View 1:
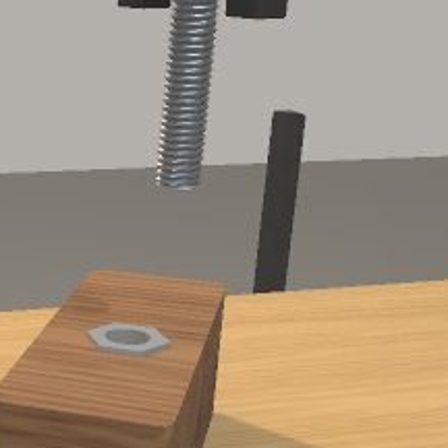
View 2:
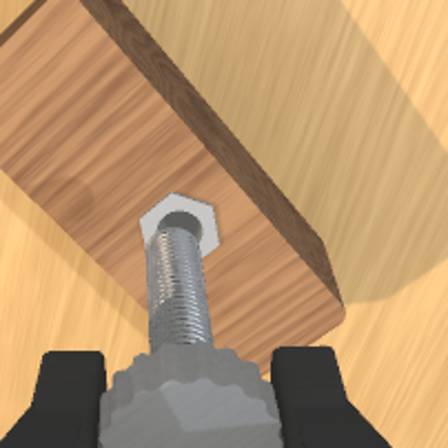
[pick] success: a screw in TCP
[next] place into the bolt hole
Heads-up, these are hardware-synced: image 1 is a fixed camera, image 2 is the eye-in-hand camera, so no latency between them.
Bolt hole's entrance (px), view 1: (127, 336)
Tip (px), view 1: (177, 185)
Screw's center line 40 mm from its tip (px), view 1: (193, 30)
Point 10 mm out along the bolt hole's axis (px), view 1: (130, 301)
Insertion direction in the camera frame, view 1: [-0.02, 0.95, 0.31]
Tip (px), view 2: (172, 250)
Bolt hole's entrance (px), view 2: (179, 232)
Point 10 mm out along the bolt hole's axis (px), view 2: (179, 249)
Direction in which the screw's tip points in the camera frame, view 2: [-0.04, -0.59, 0.80]
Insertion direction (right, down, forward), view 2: [0.00, -0.58, 0.82]
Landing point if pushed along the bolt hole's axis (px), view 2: (173, 180)
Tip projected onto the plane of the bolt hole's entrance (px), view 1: (165, 326)
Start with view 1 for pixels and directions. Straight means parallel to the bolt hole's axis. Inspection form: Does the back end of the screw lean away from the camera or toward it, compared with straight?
The back end leans 3° toward the camera.
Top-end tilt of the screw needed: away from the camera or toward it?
The top end needs tilting 3° away from the camera.
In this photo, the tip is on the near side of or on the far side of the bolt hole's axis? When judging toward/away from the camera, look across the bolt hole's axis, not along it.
Far side
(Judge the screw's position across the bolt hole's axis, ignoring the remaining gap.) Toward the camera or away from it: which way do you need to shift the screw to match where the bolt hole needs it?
Toward
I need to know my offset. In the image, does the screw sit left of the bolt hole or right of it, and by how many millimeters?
Right of it, 9.8 mm
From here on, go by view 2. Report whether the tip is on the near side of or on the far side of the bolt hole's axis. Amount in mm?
Near side, 14.4 mm
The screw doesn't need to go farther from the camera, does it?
Yes, it does.
